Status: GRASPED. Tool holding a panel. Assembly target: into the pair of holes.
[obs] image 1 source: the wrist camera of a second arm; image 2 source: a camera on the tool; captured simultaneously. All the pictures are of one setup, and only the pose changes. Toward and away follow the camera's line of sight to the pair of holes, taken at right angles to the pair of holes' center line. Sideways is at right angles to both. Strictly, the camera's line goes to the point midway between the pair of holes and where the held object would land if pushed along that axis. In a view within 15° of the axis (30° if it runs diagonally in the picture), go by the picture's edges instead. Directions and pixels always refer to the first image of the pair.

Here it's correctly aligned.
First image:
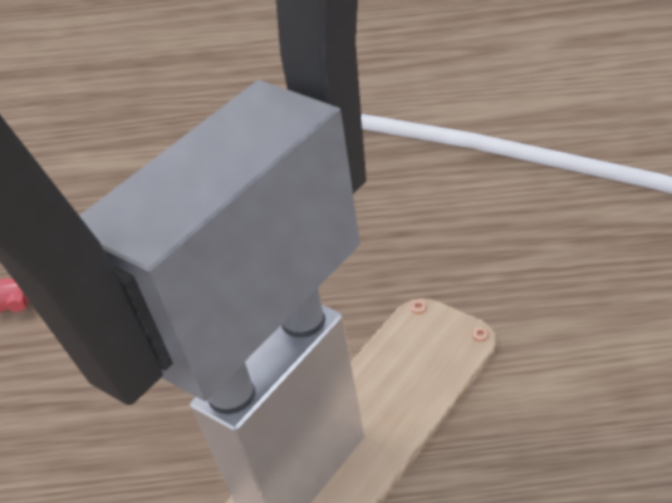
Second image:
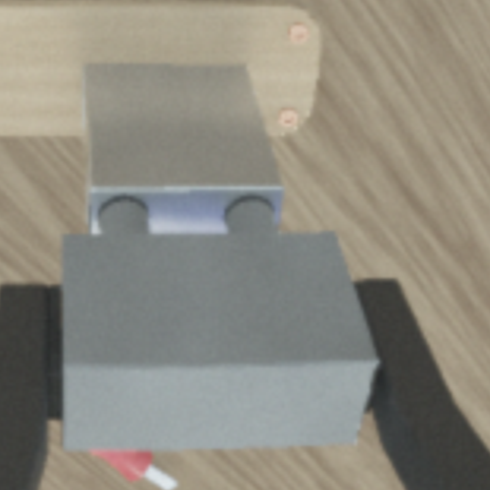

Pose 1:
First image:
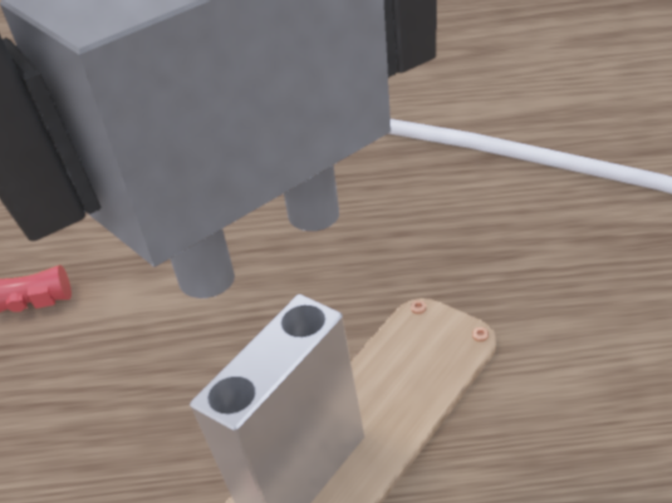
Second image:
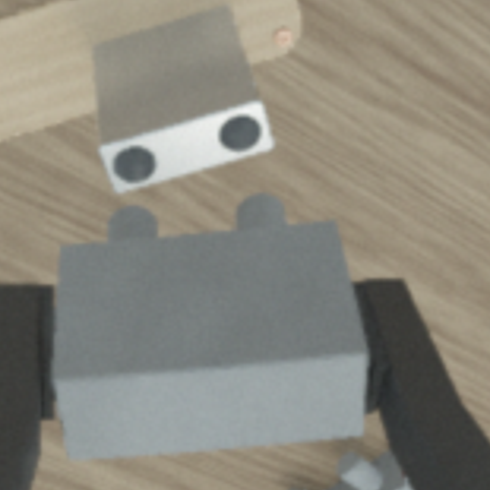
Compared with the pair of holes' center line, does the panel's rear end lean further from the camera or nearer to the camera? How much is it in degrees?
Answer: 1.8° further
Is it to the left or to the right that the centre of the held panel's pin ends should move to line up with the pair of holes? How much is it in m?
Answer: 0.004 m left
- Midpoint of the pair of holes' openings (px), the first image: (268, 356)
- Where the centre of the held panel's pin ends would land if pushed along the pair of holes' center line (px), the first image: (296, 371)

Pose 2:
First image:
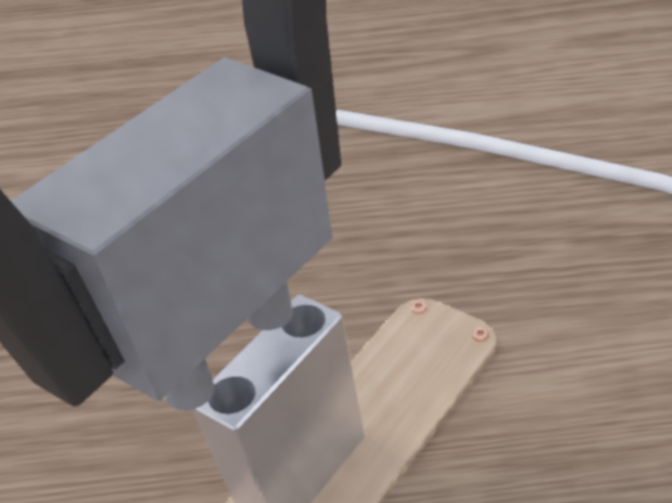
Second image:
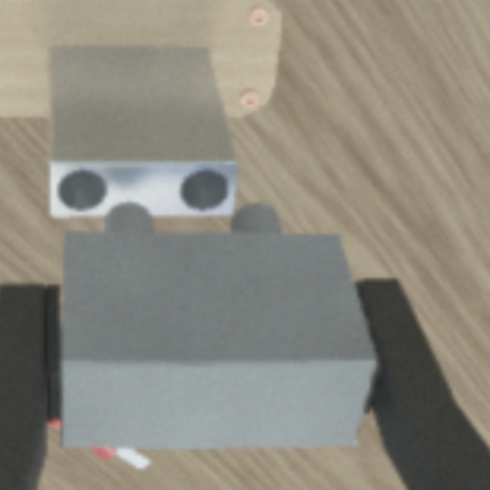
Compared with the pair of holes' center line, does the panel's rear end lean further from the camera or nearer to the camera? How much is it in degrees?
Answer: 0.3° further
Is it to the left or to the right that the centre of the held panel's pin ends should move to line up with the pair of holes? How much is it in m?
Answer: 0.006 m right
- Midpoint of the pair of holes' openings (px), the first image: (268, 356)
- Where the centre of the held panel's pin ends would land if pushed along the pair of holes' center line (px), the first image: (243, 383)
